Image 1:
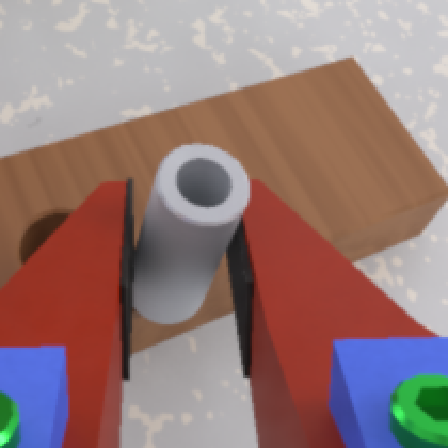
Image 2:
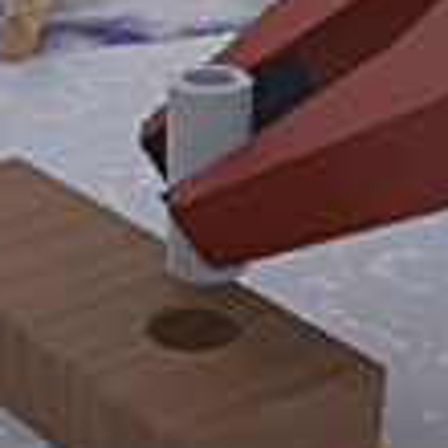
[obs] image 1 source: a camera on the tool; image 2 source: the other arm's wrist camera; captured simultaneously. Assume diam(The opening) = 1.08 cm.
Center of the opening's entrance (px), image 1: (62, 247)
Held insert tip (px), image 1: (165, 285)
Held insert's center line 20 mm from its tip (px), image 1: (195, 205)
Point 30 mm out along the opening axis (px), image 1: (83, 109)
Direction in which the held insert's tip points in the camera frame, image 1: [-0.19, 0.64, 0.74]
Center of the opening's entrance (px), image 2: (193, 326)
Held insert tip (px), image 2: (207, 264)
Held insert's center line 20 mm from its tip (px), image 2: (208, 115)
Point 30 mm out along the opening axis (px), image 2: (194, 82)
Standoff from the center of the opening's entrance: 0.9 mm
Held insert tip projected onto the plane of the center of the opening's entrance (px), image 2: (207, 271)
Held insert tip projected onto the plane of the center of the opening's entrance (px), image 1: (164, 289)
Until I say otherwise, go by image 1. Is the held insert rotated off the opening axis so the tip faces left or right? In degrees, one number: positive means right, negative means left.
0
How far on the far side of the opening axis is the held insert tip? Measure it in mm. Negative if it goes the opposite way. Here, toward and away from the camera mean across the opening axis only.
-2.1
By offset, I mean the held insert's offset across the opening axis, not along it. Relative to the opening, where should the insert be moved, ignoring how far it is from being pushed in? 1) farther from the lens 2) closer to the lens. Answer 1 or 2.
1
